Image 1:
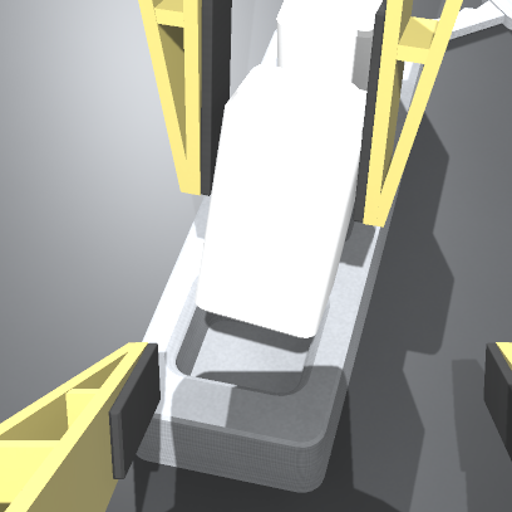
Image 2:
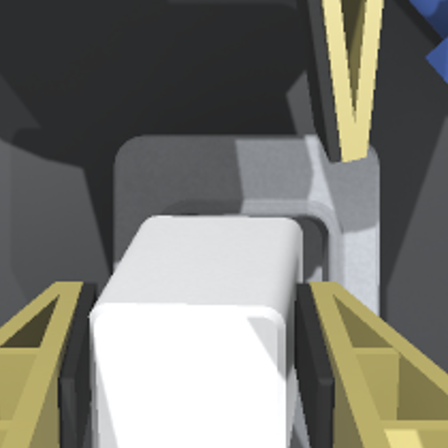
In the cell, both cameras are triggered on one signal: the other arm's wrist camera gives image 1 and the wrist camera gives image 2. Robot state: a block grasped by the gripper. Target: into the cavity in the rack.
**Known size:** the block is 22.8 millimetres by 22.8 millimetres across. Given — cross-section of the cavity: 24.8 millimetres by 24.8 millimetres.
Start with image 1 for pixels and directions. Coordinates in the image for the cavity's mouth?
(249, 328)
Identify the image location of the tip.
(266, 294)
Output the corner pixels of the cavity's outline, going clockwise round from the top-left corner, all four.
(207, 271), (323, 293), (294, 390), (169, 366)
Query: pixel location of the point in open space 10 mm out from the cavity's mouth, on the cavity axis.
(246, 295)
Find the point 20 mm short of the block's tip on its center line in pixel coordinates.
(285, 201)
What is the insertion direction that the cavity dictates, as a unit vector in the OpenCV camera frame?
[-0.01, 0.61, 0.79]
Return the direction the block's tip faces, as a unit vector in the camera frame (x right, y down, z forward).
[-0.20, 0.79, 0.58]
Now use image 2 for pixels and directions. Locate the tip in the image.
(222, 292)
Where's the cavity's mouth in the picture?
(247, 296)
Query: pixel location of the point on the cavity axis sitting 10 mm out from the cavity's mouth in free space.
(250, 296)
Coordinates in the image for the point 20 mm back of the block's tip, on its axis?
(205, 342)
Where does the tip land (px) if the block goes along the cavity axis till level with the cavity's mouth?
(220, 292)
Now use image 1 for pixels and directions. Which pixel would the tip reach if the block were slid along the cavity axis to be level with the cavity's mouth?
(268, 334)
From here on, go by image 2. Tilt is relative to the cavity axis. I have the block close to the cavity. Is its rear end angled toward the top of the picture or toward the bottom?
Bottom
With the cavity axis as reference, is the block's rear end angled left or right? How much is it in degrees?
7° left
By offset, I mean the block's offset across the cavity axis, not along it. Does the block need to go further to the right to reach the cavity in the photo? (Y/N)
Y
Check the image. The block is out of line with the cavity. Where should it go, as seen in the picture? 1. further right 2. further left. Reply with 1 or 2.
1
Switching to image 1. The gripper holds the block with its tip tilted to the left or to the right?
The tip is tilted to the left.
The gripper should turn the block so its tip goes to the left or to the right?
So the tip goes to the right.
